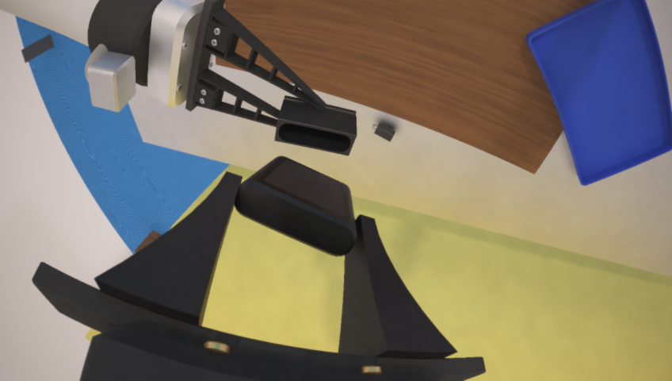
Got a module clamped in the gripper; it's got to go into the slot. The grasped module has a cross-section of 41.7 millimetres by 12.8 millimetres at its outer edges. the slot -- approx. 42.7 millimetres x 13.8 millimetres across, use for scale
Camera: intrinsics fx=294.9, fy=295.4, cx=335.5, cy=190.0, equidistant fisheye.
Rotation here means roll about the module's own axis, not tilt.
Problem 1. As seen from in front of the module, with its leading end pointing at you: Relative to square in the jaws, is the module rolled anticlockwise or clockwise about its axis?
anticlockwise
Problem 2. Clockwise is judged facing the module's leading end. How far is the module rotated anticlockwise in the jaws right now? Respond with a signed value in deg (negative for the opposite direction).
3
